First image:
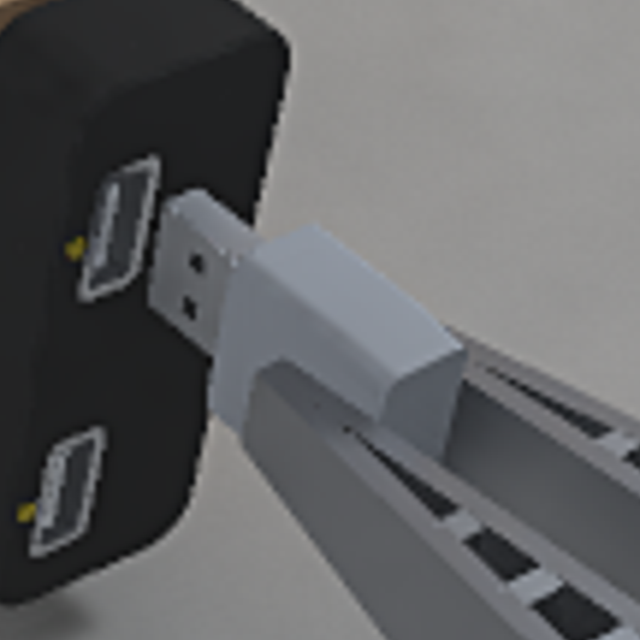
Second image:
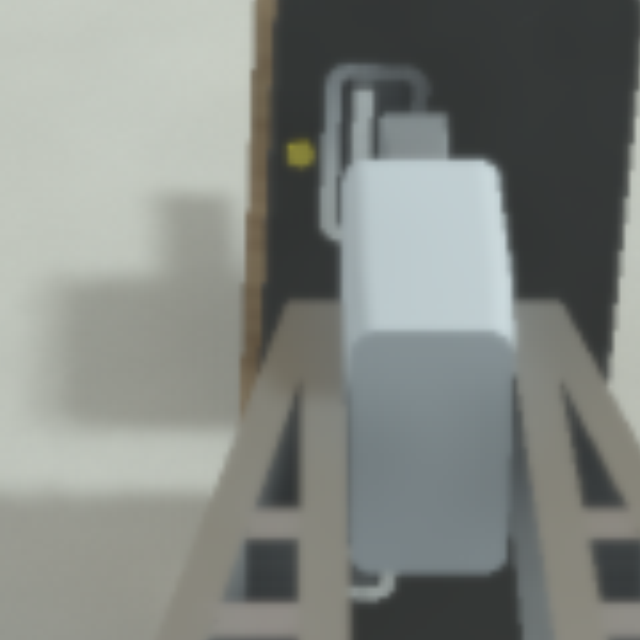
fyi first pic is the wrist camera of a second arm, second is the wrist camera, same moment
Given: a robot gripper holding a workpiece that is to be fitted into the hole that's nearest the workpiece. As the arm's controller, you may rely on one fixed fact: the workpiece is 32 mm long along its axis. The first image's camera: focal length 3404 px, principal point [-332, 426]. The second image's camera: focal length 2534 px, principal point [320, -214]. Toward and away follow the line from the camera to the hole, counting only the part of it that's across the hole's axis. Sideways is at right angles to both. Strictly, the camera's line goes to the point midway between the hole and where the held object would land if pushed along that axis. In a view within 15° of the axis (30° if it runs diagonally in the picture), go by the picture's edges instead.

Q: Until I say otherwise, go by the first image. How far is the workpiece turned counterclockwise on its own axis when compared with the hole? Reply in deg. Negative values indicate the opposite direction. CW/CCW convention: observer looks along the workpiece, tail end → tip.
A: 2
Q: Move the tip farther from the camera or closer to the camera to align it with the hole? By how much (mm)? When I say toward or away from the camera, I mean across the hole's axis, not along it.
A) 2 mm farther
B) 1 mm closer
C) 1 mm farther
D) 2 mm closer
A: D
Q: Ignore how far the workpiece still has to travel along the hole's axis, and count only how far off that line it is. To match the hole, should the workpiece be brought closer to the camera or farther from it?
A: Closer
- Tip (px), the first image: [171, 244]
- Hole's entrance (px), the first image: [119, 229]
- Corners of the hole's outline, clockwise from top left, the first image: [108, 182], [151, 166], [129, 274], [87, 291]
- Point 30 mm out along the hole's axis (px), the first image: [341, 410]
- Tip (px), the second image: [412, 185]
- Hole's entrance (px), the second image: [373, 154]
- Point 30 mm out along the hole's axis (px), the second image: [382, 395]
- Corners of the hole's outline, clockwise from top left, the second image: [342, 77], [413, 80], [403, 230], [334, 227]
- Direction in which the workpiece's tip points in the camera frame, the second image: [0.00, -0.37, 0.93]
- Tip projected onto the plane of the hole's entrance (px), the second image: [410, 156]
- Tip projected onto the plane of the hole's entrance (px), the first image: [141, 220]
